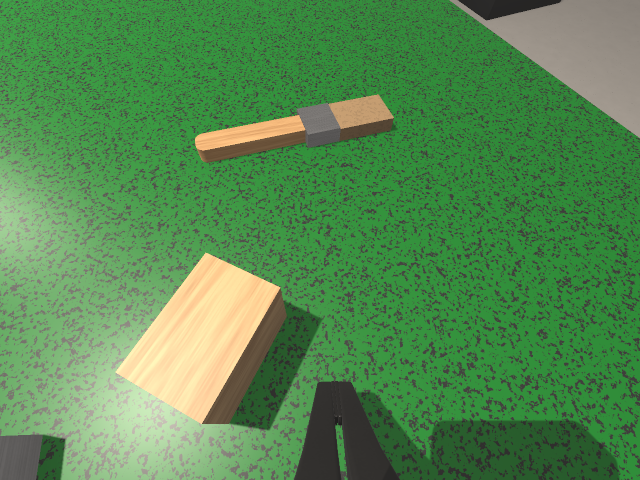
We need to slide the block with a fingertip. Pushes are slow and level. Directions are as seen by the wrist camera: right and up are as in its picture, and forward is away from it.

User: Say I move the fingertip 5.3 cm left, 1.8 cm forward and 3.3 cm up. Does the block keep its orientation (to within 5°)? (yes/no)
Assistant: no
